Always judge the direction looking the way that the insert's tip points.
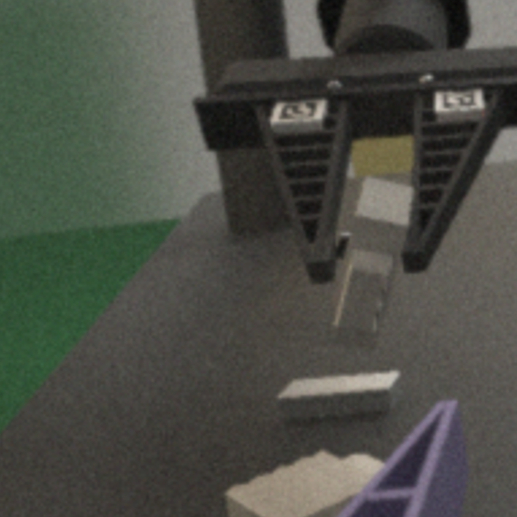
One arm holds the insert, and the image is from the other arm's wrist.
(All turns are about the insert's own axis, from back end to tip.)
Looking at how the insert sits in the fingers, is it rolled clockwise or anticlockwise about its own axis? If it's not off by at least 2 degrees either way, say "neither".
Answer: anticlockwise

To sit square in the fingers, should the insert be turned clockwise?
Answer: yes
